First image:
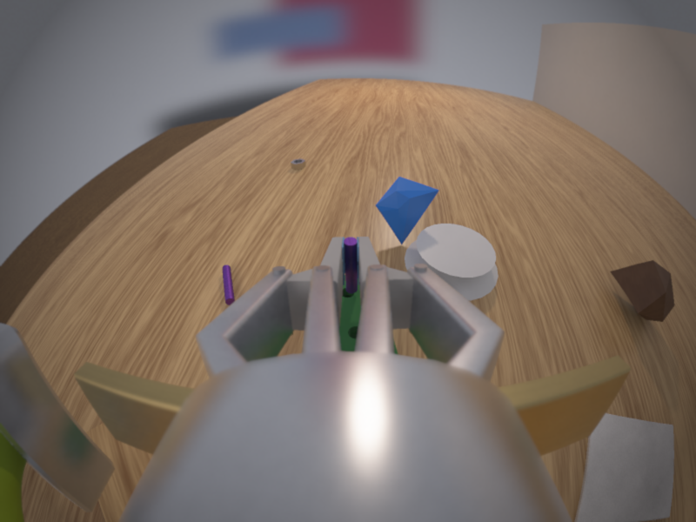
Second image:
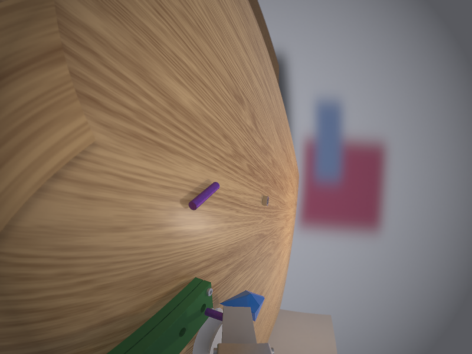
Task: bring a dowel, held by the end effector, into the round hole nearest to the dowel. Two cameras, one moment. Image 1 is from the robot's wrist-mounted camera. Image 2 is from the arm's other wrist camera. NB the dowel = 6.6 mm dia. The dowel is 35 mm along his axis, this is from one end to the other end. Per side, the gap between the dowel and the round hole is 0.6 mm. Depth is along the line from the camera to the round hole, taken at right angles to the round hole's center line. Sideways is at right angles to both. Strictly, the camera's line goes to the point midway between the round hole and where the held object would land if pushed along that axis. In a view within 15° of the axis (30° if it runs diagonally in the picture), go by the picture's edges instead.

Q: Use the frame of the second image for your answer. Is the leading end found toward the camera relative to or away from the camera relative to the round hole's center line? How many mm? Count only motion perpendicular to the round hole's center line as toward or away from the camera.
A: 1.8 mm away

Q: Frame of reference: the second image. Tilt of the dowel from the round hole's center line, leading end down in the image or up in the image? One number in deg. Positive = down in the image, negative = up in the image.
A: 0

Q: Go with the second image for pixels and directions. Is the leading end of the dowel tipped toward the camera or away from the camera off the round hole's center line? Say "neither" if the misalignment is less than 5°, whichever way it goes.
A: neither
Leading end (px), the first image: [351, 289]
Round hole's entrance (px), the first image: [347, 292]
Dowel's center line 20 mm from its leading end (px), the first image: [351, 263]
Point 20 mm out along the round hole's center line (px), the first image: [346, 267]
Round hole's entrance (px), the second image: [203, 308]
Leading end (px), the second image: [206, 311]
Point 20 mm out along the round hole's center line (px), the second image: [227, 316]
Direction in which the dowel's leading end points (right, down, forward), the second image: [-0.93, -0.06, 0.37]
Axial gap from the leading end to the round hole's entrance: 2.7 mm
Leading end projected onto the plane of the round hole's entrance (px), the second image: [203, 310]
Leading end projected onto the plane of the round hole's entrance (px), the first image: [351, 292]

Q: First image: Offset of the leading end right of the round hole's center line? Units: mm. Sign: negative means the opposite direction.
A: +2.5

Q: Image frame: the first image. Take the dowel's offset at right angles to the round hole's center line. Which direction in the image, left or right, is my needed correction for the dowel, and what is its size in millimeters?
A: Left, 2.5 mm
